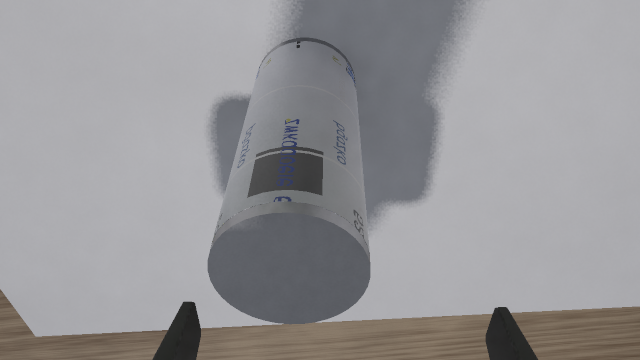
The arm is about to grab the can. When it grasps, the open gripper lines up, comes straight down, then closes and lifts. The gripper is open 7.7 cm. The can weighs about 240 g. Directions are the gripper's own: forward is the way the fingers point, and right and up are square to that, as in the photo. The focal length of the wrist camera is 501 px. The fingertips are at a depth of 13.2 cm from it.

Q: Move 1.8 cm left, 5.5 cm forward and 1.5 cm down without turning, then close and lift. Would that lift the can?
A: Yes.

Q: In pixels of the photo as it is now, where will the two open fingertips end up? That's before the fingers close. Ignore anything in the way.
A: [187, 218] and [395, 221]

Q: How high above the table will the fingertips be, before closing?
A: 10.7 cm
